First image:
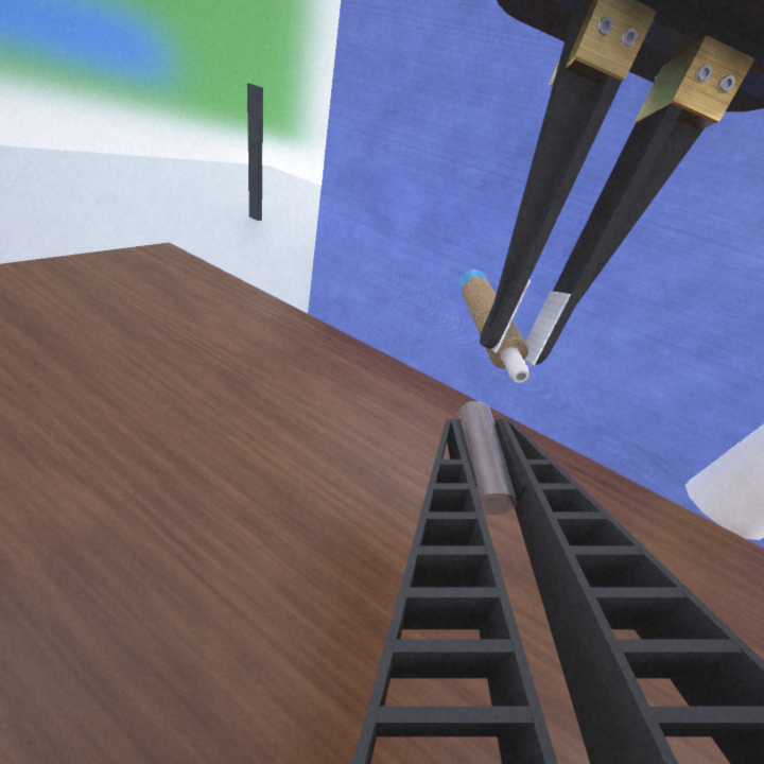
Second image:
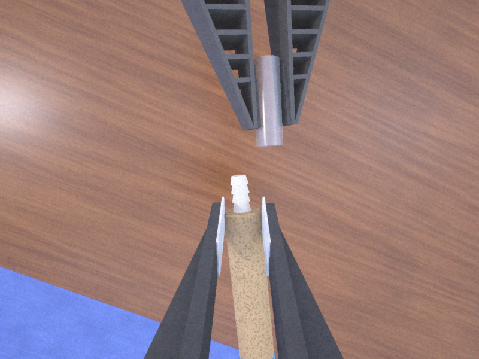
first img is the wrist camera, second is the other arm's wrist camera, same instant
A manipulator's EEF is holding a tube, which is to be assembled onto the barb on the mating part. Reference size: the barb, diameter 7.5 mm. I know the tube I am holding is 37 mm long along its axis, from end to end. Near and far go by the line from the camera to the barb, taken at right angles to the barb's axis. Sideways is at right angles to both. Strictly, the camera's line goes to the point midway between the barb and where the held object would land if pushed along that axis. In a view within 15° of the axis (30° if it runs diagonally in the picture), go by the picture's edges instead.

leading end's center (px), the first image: [473, 412]
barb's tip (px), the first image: [521, 376]
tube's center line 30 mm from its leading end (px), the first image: [490, 482]
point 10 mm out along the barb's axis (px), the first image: [530, 394]
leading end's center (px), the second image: [269, 146]
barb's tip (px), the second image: [238, 175]
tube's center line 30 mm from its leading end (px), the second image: [266, 77]
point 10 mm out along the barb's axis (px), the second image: [236, 151]
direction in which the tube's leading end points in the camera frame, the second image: [0.06, 0.99, 0.12]
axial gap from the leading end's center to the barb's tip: 10 mm
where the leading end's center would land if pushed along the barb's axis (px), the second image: [271, 168]
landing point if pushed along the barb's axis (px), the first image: [468, 393]
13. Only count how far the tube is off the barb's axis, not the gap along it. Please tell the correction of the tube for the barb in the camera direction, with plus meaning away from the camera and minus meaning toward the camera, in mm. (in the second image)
-14 mm
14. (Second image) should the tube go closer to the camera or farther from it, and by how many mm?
closer to the camera, 14 mm
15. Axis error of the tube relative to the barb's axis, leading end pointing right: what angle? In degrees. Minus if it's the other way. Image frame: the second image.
-2
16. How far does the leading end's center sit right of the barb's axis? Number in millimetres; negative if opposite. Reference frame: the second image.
14
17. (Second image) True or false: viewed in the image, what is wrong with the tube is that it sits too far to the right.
True
